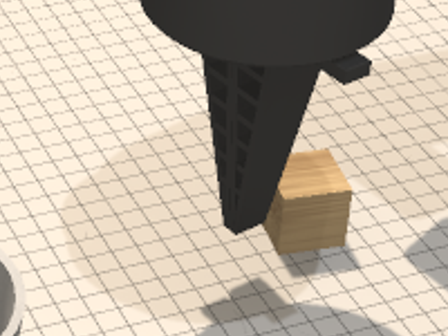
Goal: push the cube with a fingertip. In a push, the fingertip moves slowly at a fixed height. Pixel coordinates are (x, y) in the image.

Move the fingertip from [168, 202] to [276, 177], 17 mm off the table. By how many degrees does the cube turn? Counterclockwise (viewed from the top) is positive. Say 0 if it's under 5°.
-33

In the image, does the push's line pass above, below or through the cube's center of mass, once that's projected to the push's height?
Above it

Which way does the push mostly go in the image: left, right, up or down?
right
